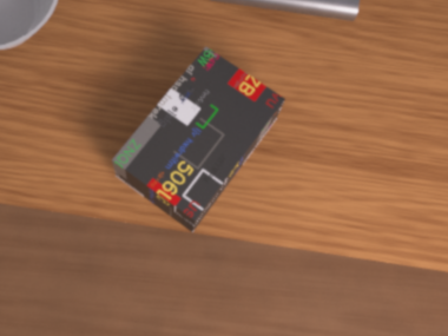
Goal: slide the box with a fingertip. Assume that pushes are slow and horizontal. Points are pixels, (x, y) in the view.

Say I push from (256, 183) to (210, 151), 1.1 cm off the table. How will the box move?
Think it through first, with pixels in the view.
In the view, it goes mostly left.
The center of mass is at (199, 138). Projected to the push's height, it's at (198, 143).
The push's line passes through the center of mass.
Pushing left, through the center of mass, slides it with almost no turn.
Answer: It slides along with almost no turn.
